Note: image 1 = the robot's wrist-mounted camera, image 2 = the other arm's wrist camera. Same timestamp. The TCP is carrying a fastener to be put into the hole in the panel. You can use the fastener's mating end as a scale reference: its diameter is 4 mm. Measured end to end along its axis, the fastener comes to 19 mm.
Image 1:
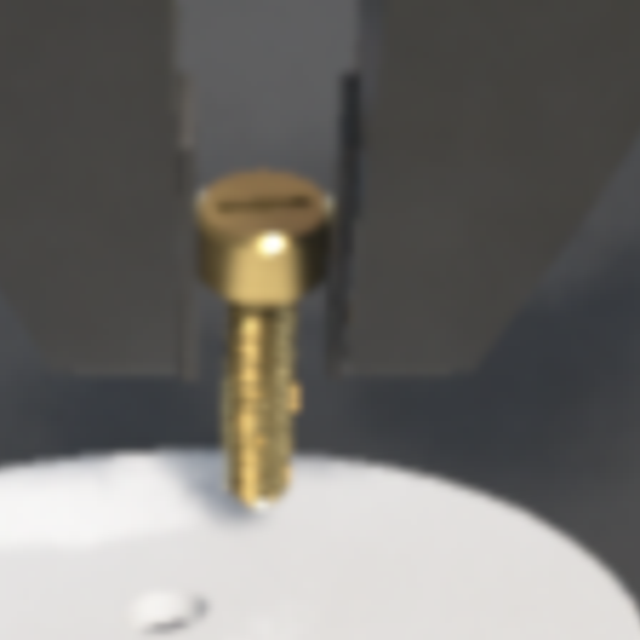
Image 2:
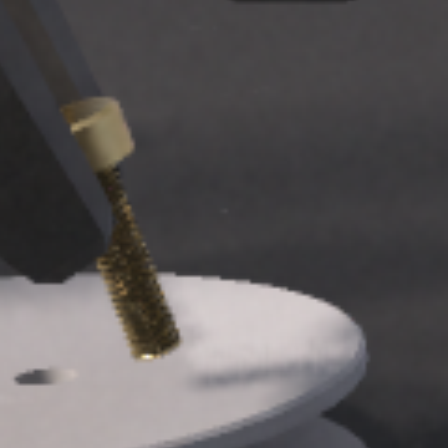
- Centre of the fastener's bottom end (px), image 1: [258, 486]
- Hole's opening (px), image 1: [164, 611]
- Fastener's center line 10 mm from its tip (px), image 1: [261, 345]
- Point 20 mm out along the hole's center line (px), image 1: [117, 271]
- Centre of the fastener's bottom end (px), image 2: [157, 349]
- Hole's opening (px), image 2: [45, 376]
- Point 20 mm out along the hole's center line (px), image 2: [19, 122]
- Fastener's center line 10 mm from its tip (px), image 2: [110, 228]
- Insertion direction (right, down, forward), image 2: [0.12, 0.98, 0.18]
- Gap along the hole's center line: 3.0 mm
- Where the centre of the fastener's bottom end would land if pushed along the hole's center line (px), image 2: [161, 388]
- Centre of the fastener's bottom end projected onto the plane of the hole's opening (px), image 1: [263, 532]

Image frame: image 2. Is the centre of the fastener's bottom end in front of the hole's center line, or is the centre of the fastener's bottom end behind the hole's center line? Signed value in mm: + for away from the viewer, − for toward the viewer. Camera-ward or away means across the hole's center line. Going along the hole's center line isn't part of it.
-6.8

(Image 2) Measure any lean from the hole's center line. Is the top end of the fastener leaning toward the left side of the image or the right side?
Left side

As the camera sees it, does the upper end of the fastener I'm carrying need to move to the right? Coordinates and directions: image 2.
Yes

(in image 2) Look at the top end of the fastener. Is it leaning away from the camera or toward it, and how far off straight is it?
Toward the camera, 5 degrees

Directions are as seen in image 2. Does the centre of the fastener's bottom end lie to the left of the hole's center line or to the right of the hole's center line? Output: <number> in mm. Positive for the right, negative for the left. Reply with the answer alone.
+8.6

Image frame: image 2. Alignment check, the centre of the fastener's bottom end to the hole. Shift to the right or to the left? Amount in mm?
8.6 mm left
